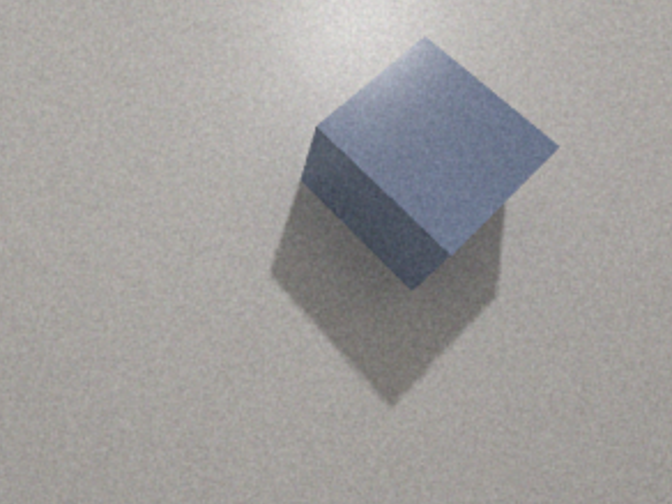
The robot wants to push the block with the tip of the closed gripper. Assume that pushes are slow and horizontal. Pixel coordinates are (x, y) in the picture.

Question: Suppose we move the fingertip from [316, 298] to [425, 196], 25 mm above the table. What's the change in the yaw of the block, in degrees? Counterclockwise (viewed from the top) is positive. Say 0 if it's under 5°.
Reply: 29
